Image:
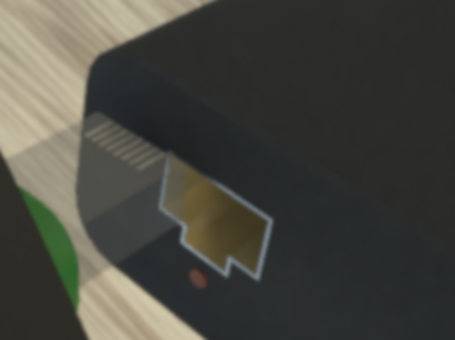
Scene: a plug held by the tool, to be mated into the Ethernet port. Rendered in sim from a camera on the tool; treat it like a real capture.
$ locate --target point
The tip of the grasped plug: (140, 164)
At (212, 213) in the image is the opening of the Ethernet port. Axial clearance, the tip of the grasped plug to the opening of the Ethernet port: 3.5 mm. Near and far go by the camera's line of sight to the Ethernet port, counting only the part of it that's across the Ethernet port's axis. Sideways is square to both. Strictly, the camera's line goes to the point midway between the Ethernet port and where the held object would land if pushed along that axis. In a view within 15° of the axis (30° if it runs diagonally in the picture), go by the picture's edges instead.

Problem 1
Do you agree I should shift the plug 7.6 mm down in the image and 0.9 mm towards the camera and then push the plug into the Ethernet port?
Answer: No. Swing the plug's rear end 2.6 degrees towards the camera, pivoting on its tip. Turn it 6.0 degrees clockwise, as seen from its rear end. Then make that move, and slide it straight in.
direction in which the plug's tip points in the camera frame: [0.75, -0.31, 0.58]
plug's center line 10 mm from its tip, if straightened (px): (65, 209)
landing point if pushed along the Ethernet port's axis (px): (164, 149)
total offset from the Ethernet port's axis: 7.6 mm
